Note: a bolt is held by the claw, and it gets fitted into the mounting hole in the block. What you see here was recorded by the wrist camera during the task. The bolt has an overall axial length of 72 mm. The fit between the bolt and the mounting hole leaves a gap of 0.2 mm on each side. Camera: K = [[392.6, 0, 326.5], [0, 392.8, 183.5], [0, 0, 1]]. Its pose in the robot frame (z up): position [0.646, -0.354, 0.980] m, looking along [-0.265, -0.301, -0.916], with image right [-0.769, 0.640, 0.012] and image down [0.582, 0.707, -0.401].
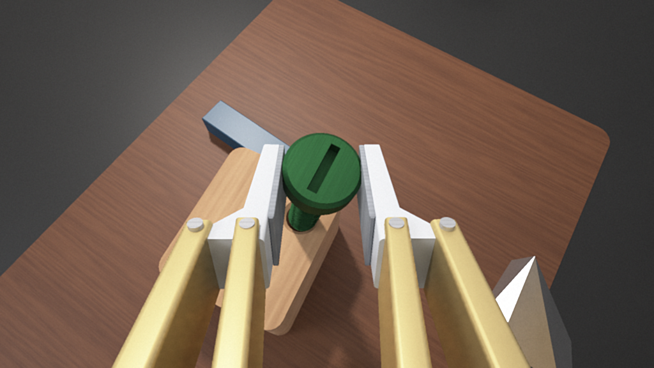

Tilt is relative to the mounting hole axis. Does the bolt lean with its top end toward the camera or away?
toward
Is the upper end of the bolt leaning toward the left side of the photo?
No
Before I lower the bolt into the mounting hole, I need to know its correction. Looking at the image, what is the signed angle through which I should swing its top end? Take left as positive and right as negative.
8°
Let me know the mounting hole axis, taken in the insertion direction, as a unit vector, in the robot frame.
[0.00, 0.00, -1.00]
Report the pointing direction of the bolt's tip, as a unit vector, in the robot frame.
[0.08, -0.15, -0.99]
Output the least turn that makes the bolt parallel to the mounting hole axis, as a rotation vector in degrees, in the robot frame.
[9, 4, 0]
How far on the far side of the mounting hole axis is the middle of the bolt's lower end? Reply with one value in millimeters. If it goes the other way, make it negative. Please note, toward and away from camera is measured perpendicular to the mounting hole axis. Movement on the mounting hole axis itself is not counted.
-1.6
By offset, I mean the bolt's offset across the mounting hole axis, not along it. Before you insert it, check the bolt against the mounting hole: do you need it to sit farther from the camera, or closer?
Farther
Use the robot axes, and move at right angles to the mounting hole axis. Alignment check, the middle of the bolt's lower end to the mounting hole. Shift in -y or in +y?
-y
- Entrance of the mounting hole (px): (300, 216)
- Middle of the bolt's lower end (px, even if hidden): (302, 217)
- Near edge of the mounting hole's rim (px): (302, 230)
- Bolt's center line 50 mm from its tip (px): (315, 187)
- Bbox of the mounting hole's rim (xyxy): [285, 202, 315, 230]
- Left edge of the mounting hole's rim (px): (285, 218)
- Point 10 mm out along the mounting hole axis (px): (299, 210)
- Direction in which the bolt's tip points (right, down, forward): [-0.17, 0.33, 0.93]
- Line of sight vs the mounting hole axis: 19°
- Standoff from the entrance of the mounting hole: 2.2 mm
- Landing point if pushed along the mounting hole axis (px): (303, 218)
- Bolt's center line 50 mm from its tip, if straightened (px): (297, 179)
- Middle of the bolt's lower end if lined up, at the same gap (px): (300, 214)
